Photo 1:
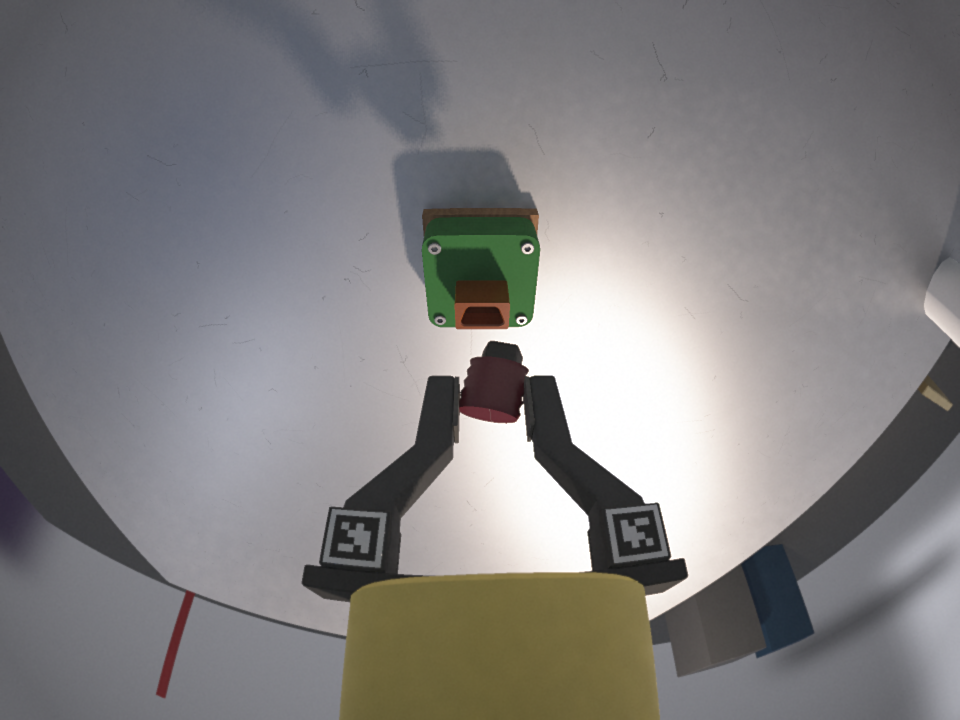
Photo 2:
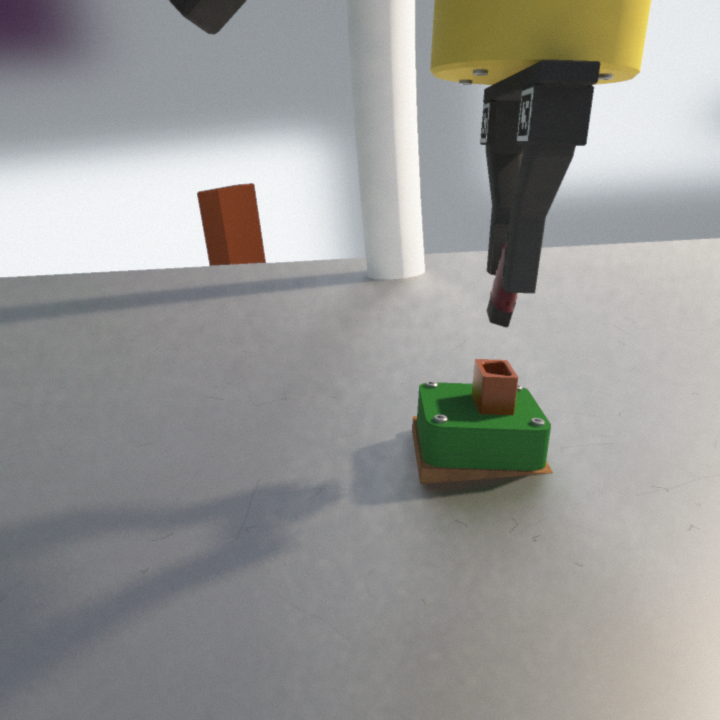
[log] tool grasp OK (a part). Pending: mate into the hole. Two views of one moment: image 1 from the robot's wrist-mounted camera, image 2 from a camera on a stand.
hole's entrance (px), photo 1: (482, 316)
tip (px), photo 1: (503, 348)
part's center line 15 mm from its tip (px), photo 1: (495, 380)
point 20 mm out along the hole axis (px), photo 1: (482, 350)
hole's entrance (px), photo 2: (495, 367)
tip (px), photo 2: (496, 317)
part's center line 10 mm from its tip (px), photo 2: (503, 296)
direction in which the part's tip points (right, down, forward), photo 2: [-0.15, 0.84, 0.52]
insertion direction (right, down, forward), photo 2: [-0.03, 0.95, 0.32]
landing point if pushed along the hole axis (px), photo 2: (492, 361)
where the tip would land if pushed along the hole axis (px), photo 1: (501, 316)
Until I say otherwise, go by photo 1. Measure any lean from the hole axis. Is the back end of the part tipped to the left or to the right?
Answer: left
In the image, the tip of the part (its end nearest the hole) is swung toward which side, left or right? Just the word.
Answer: right
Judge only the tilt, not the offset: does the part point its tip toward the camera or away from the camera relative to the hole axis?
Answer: toward
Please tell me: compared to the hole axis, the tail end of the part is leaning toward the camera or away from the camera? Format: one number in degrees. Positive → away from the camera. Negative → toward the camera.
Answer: 6
